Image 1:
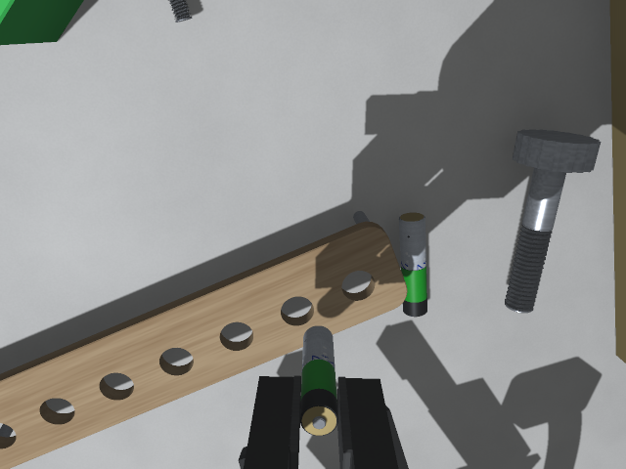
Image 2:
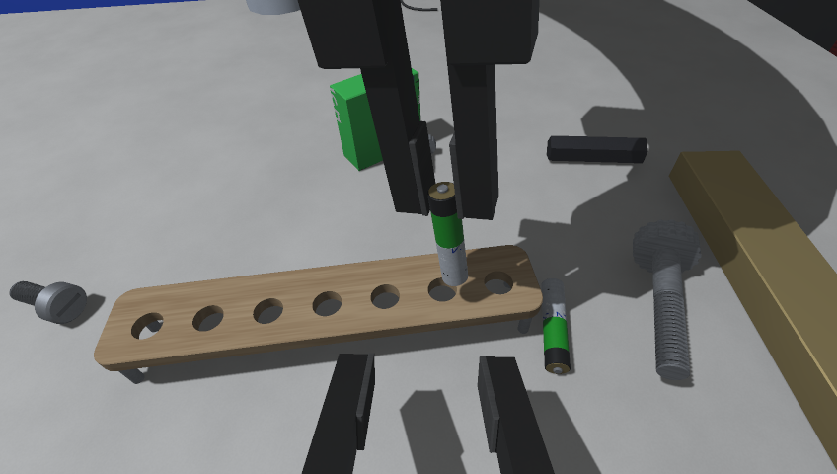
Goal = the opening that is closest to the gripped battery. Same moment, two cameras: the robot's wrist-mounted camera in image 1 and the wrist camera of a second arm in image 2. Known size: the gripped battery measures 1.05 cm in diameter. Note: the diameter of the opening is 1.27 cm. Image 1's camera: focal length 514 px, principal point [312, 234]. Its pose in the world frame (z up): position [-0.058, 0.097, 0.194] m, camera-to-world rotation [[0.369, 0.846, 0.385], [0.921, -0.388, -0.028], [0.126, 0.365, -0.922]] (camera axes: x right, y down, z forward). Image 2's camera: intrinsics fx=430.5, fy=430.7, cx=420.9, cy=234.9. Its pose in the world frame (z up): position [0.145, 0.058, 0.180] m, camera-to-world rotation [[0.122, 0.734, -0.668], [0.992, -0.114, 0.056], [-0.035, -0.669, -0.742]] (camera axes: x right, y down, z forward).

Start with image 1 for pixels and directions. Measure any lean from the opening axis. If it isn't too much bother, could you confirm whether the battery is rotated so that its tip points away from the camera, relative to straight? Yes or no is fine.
Yes

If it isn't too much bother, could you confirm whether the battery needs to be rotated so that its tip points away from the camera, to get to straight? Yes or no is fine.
No

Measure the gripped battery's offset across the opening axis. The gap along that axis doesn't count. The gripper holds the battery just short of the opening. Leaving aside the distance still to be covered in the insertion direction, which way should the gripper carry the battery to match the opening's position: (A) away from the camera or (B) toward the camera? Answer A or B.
B

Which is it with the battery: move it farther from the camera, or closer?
Move it closer to the camera, 3.9 mm.

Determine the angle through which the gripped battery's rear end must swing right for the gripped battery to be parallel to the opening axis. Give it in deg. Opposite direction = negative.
7

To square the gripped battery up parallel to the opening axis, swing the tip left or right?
Left

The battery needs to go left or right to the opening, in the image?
Left

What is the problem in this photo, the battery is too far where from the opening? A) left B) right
B
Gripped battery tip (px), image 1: [318, 338]
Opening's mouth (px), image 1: [297, 311]
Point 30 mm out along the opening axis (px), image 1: [306, 358]
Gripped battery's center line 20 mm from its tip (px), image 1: [318, 370]
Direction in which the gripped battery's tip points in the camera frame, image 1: [0.00, -0.32, 0.95]
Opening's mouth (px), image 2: [442, 289]
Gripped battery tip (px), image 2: [455, 276]
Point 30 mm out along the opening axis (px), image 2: [442, 244]
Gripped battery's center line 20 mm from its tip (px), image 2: [450, 241]
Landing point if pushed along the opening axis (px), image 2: [454, 297]
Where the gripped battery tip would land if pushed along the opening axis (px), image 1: [312, 316]

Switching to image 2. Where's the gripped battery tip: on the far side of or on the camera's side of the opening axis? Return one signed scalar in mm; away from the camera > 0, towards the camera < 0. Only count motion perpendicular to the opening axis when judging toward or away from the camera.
-4.0

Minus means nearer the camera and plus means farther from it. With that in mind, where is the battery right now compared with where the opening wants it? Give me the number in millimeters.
-4.0 mm
